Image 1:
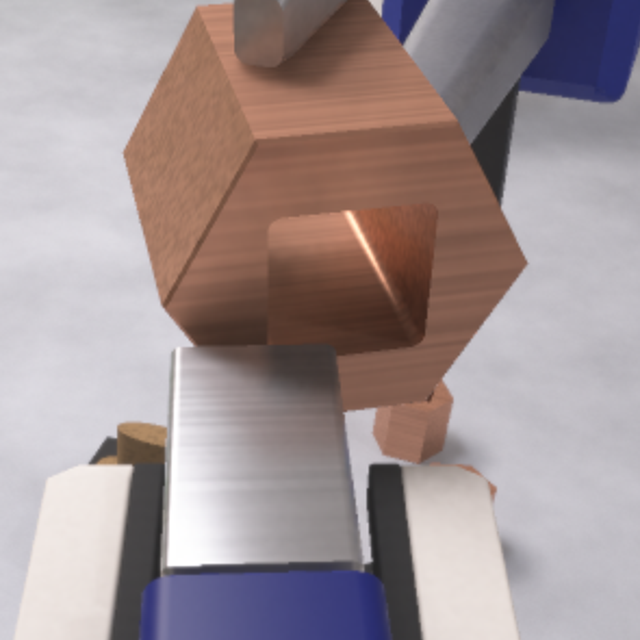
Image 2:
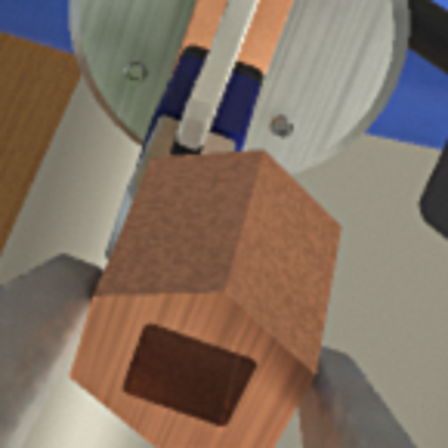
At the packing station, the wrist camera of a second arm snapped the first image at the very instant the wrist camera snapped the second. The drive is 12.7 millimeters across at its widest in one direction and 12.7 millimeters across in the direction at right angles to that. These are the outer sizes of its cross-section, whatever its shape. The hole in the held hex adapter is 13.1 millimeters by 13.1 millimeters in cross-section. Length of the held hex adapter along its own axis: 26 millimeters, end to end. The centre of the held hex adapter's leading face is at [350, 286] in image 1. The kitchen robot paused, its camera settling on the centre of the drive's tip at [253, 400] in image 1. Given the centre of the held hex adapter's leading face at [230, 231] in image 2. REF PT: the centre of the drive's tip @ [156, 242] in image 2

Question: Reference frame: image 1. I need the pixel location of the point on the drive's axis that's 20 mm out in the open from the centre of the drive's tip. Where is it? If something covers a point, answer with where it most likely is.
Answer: [248, 266]

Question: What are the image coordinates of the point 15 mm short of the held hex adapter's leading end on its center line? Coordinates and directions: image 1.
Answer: [306, 193]

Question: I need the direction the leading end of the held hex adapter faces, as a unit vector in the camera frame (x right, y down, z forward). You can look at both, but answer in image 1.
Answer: [0.20, 0.66, -0.72]

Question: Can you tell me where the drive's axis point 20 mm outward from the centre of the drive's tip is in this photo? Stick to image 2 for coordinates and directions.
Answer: [124, 328]

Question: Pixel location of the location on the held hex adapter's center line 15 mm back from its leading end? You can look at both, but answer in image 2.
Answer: [207, 311]

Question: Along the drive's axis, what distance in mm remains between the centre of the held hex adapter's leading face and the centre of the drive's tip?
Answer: 3.2 mm

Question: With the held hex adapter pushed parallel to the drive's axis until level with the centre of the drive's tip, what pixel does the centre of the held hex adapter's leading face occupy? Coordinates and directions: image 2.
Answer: [233, 219]

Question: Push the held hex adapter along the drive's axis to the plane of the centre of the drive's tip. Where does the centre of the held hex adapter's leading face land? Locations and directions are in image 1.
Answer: [353, 309]

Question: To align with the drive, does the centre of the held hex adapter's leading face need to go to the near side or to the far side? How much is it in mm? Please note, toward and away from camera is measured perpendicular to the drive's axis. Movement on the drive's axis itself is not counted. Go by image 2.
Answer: 7.3 mm to the far side

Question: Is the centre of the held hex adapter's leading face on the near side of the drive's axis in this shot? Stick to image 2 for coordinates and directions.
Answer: yes

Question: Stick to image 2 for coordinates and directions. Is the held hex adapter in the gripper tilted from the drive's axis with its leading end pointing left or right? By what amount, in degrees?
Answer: 1° right

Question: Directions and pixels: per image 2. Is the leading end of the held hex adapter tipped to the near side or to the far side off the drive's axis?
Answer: near side

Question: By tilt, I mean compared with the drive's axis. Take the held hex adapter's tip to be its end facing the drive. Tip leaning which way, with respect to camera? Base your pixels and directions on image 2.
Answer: Toward the camera.

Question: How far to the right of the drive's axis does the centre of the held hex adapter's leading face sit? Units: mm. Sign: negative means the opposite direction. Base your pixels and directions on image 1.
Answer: +8.4
